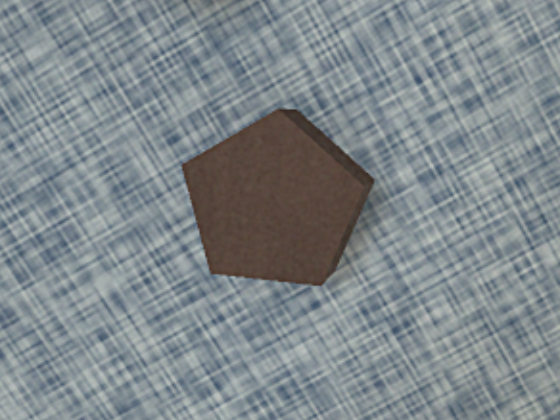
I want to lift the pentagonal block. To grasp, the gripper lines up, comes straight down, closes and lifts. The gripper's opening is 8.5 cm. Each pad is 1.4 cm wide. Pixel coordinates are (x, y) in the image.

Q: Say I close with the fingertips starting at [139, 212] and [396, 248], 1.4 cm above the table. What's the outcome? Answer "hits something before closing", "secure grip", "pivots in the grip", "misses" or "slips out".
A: secure grip
